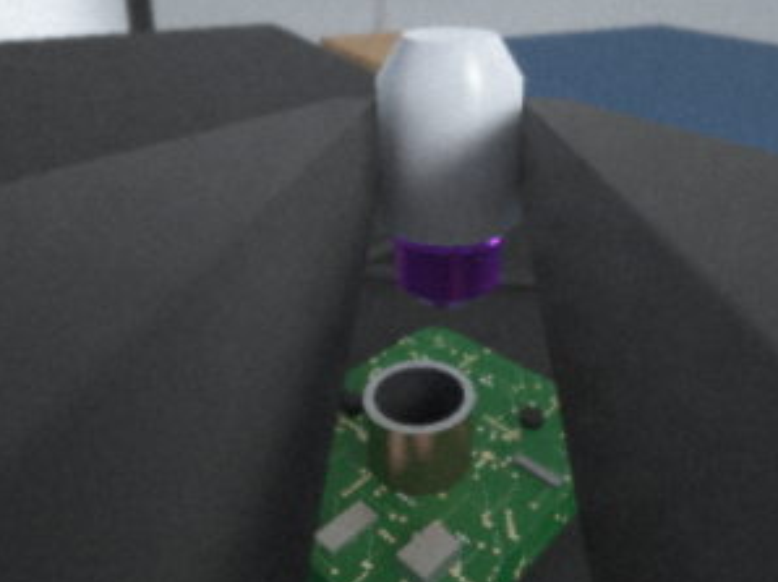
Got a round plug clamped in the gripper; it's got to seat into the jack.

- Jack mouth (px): x=419, y=394
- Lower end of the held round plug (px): x=447, y=288
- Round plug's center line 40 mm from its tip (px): x=449, y=66
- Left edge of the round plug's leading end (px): x=411, y=288
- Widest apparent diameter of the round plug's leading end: 73 px
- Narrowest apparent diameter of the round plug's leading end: 37 px
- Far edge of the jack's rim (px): x=419, y=366
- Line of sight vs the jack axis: 53°
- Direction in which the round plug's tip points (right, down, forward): [-0.01, 0.96, 0.27]
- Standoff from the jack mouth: 31.8 mm
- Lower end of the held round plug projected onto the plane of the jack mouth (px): x=447, y=439
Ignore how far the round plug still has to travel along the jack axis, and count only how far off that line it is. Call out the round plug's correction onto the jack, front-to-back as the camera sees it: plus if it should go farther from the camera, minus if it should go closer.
+13.0 mm
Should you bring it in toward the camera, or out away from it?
Out away from it
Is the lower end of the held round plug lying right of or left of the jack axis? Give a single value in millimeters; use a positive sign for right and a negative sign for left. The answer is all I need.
+5.6
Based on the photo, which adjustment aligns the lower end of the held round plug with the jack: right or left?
Left
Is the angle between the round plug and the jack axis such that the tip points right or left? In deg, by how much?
0°
